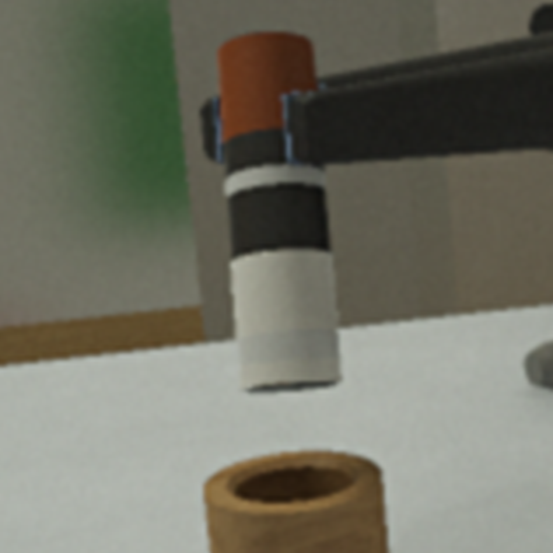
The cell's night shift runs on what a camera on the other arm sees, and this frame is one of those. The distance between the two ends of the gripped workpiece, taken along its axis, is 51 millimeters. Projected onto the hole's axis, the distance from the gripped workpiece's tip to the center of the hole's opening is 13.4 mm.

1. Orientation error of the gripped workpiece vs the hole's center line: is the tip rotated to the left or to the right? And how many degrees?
1° left
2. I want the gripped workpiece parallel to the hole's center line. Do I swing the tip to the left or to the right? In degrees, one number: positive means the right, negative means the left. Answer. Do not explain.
1
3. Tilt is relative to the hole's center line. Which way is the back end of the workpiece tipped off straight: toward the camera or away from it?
The back end is tipped away from the camera.
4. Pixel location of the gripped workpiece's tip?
(291, 388)
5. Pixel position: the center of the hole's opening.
(292, 479)
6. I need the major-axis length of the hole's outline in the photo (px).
119
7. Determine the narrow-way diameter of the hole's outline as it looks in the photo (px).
40
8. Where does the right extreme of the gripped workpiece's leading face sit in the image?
(342, 384)
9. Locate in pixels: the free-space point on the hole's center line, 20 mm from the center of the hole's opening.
(279, 341)
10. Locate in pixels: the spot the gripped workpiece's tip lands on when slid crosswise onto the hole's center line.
(283, 387)
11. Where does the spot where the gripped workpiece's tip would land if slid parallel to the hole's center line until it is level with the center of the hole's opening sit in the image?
(300, 480)
